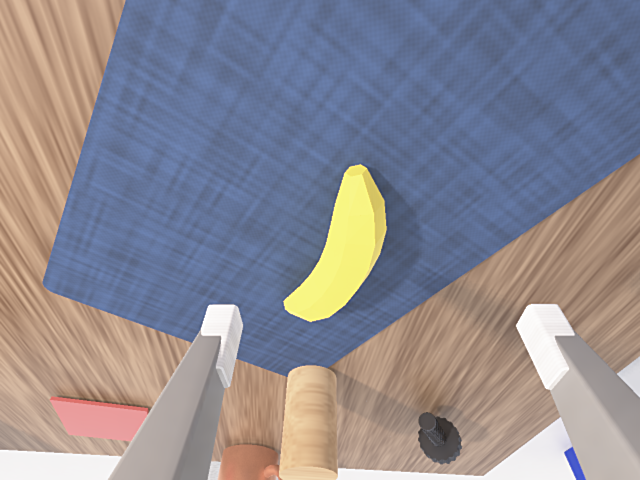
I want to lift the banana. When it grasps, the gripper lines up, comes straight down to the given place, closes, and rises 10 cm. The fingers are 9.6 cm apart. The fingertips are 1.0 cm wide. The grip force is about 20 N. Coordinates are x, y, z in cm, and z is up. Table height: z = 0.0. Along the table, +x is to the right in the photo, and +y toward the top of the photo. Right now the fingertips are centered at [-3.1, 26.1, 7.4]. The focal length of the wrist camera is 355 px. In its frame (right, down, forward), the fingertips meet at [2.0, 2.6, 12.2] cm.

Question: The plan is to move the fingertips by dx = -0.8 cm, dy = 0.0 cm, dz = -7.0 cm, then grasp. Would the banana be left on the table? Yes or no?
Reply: No

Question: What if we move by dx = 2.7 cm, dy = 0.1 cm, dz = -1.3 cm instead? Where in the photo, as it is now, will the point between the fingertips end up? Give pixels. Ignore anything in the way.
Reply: [449, 285]

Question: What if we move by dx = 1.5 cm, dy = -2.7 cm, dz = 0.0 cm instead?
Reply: [410, 357]

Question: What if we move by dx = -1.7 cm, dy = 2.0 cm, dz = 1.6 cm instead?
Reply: [330, 317]
